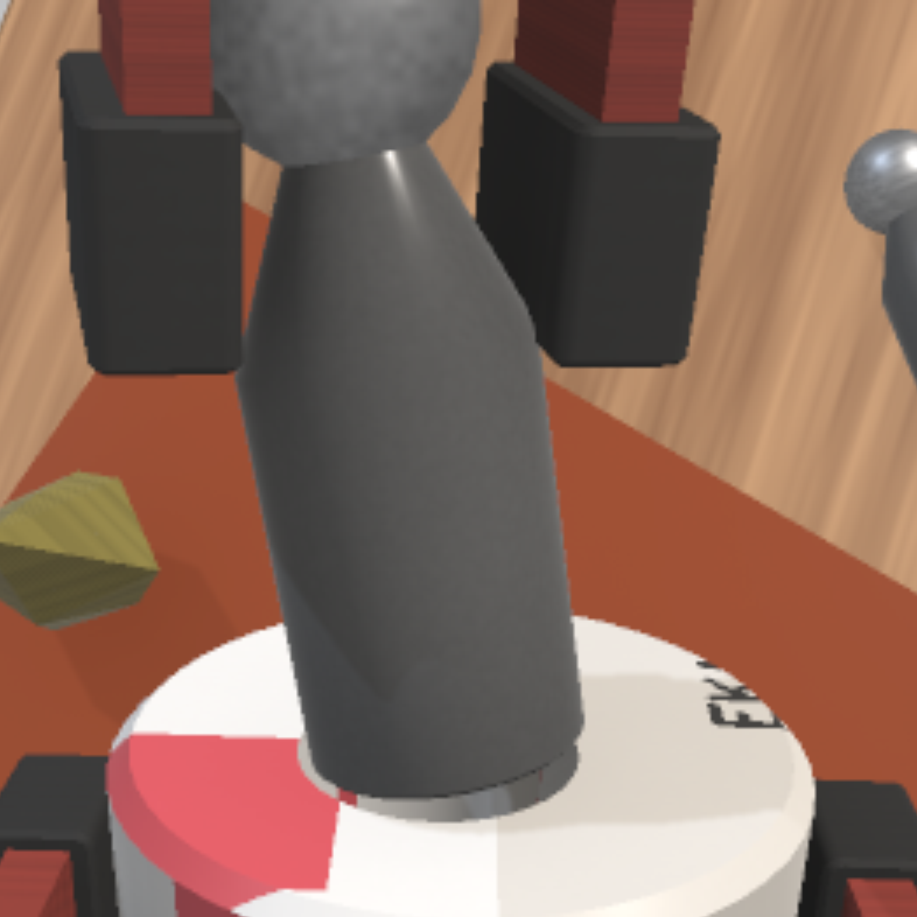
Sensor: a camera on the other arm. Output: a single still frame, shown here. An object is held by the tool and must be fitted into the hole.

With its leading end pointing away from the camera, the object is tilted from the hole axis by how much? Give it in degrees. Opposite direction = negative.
-4.8
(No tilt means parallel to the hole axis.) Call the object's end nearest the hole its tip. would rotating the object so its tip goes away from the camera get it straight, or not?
yes
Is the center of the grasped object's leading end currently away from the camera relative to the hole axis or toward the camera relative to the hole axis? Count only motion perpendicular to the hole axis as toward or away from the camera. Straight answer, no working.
toward
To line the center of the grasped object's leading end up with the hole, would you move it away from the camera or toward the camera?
away
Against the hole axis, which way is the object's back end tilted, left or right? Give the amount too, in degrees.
9.9 deg left
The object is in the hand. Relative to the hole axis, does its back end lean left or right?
left
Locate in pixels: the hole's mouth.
[437, 750]
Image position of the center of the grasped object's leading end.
[447, 741]
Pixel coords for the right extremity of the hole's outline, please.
[578, 753]
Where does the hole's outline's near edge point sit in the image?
[435, 822]
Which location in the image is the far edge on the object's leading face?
[450, 693]
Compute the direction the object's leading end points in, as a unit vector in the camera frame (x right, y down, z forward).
[0.16, 0.88, 0.44]
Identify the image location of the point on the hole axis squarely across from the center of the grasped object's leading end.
[438, 727]
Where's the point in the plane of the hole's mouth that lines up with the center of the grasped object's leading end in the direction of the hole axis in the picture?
[446, 764]
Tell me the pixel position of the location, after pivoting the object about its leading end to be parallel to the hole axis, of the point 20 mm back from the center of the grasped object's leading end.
[455, 485]
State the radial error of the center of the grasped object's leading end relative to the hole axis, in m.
0.002
